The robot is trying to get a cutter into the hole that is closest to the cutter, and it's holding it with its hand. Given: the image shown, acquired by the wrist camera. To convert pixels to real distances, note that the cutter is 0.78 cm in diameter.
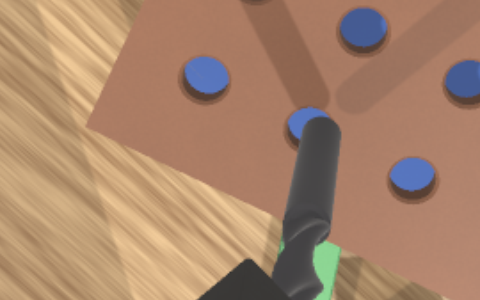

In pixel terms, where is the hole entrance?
x=309, y=130
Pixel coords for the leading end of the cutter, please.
x=321, y=133
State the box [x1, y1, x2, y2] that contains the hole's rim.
[286, 109, 333, 152]
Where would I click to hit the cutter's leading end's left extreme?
x=306, y=131
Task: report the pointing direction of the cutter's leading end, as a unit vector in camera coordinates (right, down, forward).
[0.08, -0.26, 0.96]
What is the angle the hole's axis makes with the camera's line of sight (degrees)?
22
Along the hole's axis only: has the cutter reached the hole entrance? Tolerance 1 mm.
No
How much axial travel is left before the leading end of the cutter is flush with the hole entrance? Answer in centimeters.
0.7 cm
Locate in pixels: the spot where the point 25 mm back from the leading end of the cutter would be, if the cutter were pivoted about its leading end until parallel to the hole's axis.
x=317, y=188
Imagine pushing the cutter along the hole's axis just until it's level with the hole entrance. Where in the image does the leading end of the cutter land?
x=322, y=121
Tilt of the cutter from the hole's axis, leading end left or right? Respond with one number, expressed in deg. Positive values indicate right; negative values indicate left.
+2
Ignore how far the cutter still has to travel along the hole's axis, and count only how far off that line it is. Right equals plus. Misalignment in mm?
2 mm
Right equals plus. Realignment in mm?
-2 mm
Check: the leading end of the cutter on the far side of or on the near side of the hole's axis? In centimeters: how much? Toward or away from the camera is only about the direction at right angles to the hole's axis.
0.2 cm to the near side
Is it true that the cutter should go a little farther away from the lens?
Yes
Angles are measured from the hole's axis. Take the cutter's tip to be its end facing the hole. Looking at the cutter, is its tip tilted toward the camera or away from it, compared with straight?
away
